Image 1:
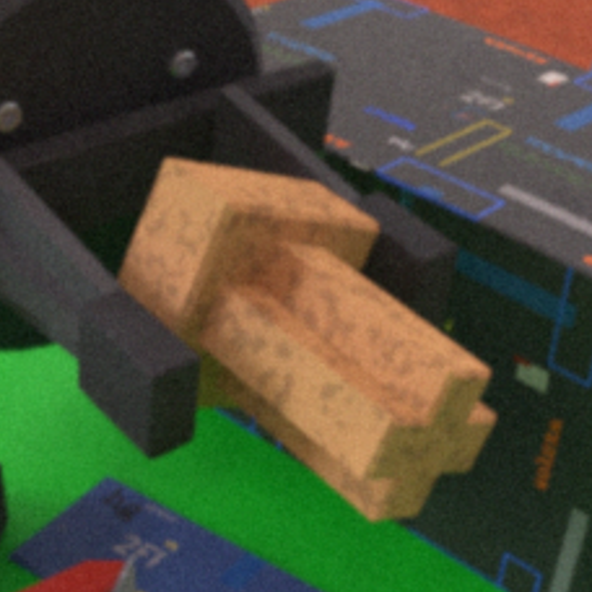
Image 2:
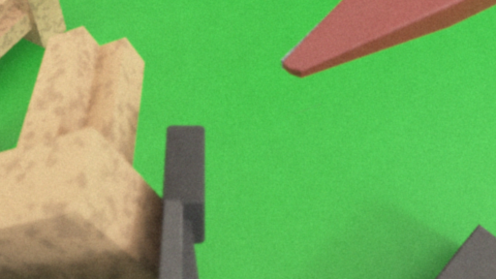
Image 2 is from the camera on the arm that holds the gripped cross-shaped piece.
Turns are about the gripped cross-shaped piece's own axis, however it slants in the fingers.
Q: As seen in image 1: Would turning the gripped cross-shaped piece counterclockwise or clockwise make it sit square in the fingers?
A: counterclockwise
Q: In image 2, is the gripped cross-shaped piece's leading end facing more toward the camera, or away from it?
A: away
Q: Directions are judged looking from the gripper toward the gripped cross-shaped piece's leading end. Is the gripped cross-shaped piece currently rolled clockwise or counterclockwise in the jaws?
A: counterclockwise
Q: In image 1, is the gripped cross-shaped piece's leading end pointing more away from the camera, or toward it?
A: toward
